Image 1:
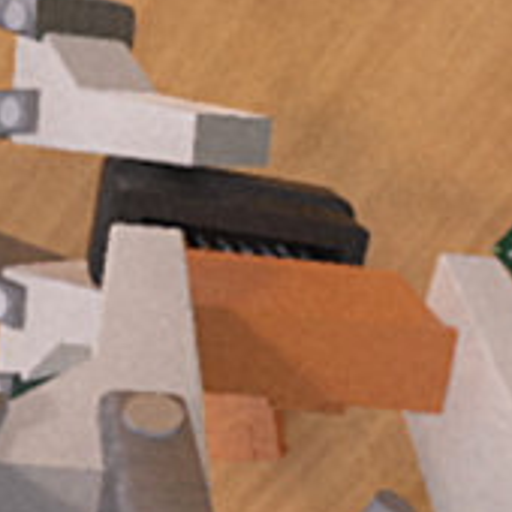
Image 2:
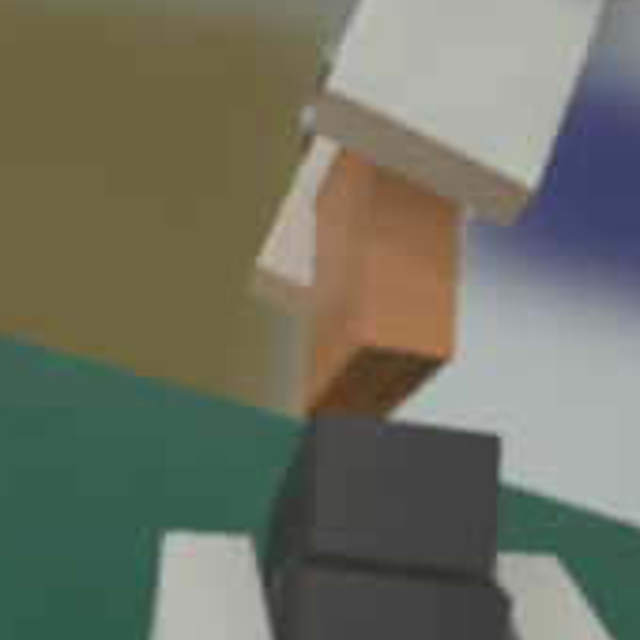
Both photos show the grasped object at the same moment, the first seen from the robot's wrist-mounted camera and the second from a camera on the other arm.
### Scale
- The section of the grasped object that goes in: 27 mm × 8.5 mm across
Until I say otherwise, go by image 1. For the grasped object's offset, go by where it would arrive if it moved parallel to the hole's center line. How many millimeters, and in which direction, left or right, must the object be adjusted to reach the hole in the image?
4 mm, left

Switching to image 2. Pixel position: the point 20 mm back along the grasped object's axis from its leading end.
(381, 199)

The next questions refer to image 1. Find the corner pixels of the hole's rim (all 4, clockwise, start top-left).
(142, 216), (343, 249), (329, 314), (130, 283)

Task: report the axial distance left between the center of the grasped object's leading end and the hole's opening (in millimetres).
10 mm

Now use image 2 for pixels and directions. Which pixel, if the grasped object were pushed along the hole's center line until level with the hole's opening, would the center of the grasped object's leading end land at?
(363, 495)

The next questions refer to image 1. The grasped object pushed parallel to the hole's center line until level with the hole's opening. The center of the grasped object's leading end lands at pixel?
(270, 271)

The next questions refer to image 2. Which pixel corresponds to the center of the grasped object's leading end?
(370, 391)

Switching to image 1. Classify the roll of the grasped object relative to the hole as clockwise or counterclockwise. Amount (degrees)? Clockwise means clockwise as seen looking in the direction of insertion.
Counterclockwise, 4°

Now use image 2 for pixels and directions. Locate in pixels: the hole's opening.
(371, 482)

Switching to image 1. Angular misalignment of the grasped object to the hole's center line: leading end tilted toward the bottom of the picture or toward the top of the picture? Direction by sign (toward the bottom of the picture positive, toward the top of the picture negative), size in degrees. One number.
1

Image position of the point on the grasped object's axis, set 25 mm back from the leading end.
(316, 358)

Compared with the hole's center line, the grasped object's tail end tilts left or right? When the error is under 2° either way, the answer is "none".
Left

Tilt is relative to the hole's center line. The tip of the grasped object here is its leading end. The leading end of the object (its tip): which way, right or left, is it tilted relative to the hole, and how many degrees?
Right, 5°

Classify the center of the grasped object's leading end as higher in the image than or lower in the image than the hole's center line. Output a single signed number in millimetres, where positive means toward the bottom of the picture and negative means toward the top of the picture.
1

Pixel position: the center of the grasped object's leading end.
(286, 292)

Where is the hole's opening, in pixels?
(238, 266)

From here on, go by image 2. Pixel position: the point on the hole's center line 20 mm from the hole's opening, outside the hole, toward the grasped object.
(382, 280)

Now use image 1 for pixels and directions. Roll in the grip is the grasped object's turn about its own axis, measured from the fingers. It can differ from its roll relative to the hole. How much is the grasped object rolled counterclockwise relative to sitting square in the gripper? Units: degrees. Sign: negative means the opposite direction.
0

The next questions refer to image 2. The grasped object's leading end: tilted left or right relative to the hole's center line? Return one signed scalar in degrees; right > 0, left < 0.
-1

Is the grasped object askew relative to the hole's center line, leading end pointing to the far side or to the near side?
Far side

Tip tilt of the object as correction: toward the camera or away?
As correction, the tip should be tilted 5° toward the camera.
